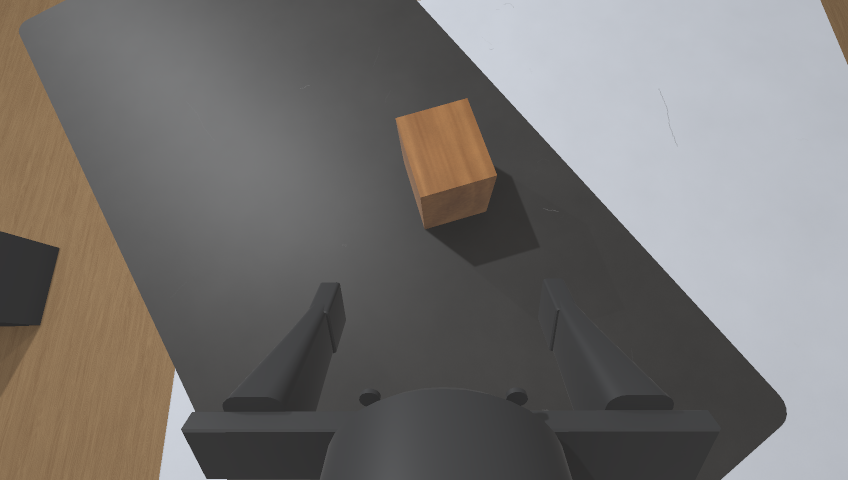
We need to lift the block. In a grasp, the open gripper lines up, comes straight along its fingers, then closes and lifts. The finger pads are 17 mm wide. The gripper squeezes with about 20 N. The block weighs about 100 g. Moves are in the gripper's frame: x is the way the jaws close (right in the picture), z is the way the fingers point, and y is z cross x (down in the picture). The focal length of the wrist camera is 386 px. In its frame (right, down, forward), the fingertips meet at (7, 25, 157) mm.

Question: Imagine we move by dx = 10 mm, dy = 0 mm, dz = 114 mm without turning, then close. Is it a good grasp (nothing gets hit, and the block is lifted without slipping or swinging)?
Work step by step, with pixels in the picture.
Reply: Open fingertips: (394, 197) and (514, 194)
Their height above the table: 38 mm
Way in: clear.
The fingers overlap it by 23 mm from their tips.
Width at the pads: 51 mm
Once gripped, the pads press on it about 10° from head-on.
Weight: about 100 g
Center of mass: (444, 168)
The pads can hold that.
Answer: Yes

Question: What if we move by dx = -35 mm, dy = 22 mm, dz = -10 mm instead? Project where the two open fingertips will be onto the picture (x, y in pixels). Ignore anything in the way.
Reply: (263, 360) and (455, 359)

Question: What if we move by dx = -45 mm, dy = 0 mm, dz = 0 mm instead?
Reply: (236, 303) and (428, 300)

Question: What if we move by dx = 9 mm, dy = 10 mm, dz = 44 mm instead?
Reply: (381, 264) and (535, 261)

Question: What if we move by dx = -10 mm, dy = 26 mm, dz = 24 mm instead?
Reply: (341, 314) and (502, 312)

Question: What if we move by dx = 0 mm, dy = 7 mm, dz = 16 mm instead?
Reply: (353, 292) and (529, 289)

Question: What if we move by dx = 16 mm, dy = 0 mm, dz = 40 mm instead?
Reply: (391, 252) and (552, 249)

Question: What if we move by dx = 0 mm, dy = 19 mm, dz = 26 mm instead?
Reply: (359, 300) and (523, 297)

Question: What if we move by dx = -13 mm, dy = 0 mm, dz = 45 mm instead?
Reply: (337, 249) and (493, 245)
